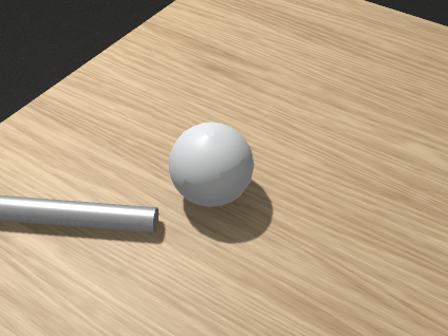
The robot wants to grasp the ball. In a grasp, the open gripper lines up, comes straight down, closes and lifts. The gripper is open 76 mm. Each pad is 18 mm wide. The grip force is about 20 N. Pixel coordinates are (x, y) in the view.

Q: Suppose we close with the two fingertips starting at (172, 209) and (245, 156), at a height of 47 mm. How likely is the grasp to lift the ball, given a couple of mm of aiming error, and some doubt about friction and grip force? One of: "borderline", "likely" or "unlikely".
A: unlikely
